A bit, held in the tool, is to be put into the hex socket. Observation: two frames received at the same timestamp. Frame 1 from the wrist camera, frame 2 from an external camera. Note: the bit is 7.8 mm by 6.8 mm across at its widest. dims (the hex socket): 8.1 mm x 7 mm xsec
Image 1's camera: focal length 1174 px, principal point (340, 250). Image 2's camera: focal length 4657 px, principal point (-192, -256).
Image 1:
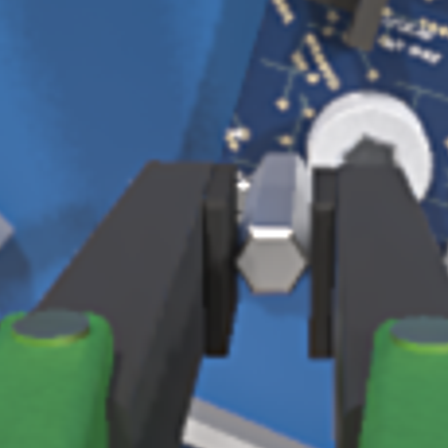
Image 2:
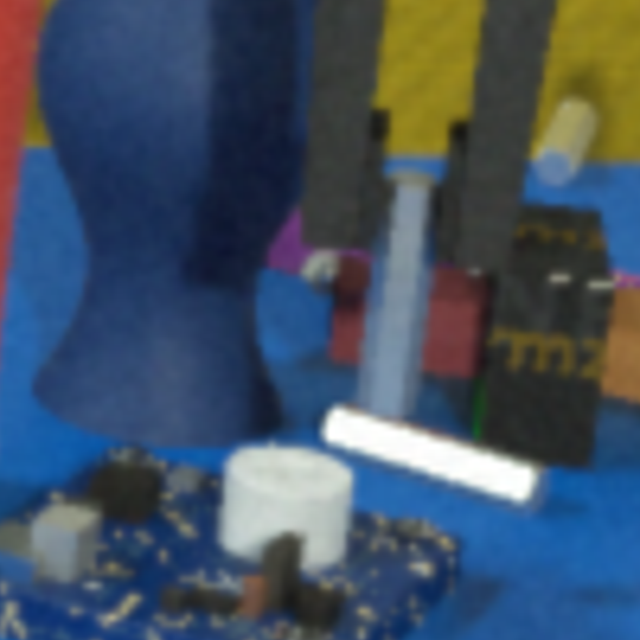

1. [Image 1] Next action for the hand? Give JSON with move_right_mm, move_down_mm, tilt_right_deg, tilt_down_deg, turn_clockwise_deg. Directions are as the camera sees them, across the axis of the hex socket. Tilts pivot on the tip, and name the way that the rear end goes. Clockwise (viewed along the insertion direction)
{"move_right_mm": 11.3, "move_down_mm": 1.2, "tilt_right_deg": 0, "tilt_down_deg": 0, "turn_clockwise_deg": 17}
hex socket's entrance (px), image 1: (369, 168)
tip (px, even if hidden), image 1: (282, 179)
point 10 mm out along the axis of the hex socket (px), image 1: (372, 187)
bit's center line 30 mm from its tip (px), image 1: (272, 256)
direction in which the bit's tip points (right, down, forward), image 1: [-0.01, -0.31, 0.95]
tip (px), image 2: (384, 411)
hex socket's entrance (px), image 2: (290, 469)
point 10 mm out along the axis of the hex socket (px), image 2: (299, 398)
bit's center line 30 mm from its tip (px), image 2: (411, 193)
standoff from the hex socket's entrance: 10.2 mm
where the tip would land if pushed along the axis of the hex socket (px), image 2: (375, 484)
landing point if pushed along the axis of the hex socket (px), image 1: (284, 159)

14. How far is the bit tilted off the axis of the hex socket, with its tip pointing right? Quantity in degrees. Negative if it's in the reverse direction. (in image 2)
0

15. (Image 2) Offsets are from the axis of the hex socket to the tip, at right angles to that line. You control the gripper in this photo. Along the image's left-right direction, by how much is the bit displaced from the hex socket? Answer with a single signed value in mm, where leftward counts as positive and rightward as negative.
-11.3 mm

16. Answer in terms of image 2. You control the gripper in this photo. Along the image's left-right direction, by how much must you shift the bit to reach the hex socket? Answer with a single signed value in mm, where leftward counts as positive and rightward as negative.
+11.3 mm
